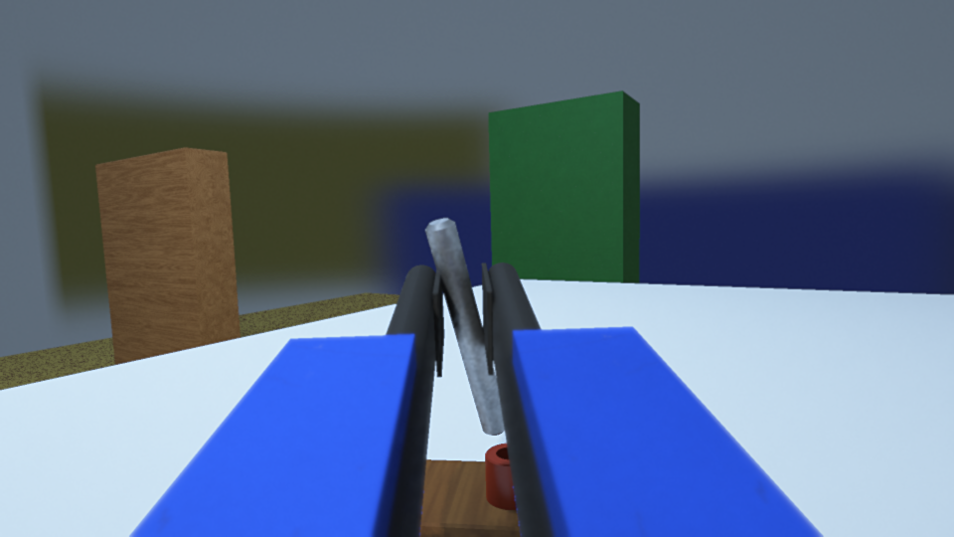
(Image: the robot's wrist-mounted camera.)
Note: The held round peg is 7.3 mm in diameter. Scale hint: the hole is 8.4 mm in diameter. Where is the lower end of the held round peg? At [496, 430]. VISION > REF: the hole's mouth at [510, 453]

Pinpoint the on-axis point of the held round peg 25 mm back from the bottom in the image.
[474, 350]
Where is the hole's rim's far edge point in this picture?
[510, 446]
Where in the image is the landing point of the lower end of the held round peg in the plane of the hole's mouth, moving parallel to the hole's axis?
[497, 464]
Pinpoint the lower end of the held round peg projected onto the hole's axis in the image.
[509, 420]
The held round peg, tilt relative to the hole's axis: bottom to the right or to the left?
Right
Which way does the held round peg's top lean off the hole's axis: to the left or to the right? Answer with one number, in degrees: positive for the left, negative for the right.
12
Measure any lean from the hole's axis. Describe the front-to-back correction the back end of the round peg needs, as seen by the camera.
Leaning away from the camera
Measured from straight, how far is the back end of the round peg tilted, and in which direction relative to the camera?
14°, toward the camera
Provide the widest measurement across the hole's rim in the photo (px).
29 px
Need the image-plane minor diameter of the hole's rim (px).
13 px
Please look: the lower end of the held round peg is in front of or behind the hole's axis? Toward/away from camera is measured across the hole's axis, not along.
In front
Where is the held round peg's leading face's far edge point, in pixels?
[495, 424]
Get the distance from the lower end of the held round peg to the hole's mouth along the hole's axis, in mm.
9.9 mm
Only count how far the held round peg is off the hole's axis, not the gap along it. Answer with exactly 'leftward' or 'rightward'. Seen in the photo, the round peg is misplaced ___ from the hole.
leftward
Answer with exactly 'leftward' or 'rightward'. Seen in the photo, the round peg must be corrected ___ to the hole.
rightward
